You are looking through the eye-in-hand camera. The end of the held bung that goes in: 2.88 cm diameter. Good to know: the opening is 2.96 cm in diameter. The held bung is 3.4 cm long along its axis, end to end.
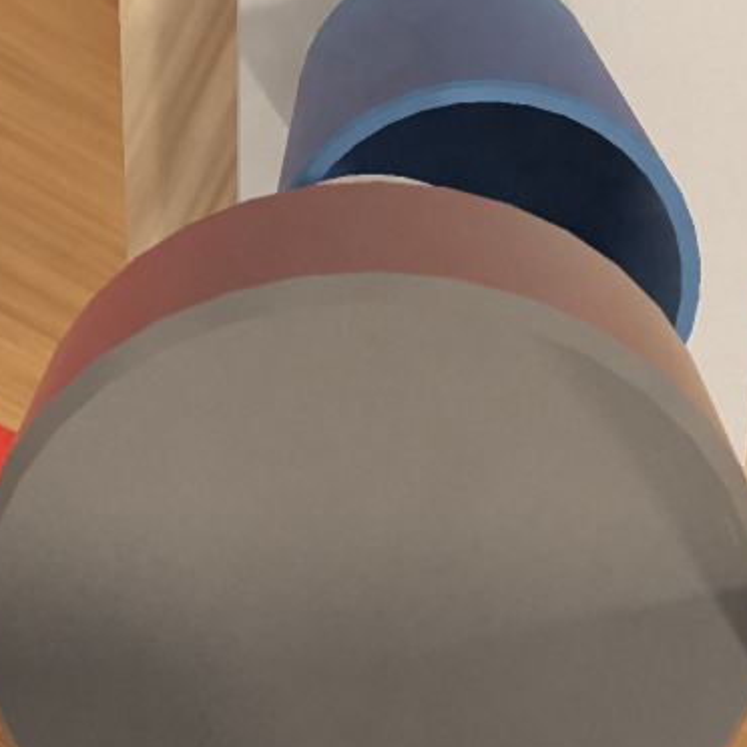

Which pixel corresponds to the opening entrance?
(481, 291)
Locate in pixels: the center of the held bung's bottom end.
(371, 314)
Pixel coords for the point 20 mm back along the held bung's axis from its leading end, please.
(371, 478)
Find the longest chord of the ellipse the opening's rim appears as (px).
400
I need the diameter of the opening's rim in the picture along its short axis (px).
360
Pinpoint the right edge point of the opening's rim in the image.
(681, 276)
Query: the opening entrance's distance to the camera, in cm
9.6 cm
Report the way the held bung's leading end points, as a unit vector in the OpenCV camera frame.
[0.00, -0.34, 0.94]
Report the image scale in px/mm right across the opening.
13.6
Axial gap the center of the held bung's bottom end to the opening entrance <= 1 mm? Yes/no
yes
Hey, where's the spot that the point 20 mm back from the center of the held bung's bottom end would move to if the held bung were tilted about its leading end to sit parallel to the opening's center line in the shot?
(370, 470)
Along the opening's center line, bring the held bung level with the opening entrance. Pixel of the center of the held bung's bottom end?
(371, 311)
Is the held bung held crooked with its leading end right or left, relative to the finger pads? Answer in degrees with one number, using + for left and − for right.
0
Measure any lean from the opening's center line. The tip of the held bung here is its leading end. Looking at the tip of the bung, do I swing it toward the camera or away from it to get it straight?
Away
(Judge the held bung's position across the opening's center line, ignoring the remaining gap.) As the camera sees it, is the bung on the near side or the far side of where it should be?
the far side
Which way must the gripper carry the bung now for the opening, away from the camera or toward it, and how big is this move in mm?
Toward the camera, 1.0 mm.
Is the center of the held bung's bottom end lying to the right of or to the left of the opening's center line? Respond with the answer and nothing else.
left
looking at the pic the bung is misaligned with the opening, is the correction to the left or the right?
to the right
